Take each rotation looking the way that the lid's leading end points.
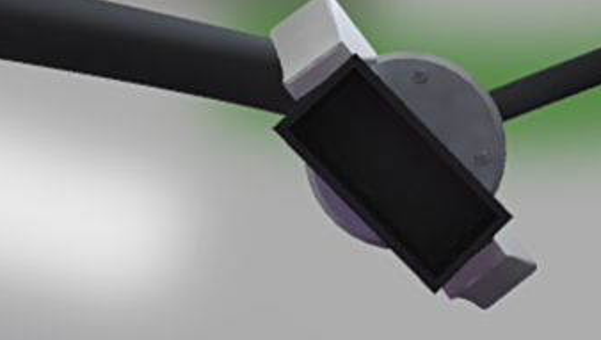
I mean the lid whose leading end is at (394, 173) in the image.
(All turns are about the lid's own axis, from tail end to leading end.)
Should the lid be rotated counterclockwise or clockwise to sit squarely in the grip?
counterclockwise
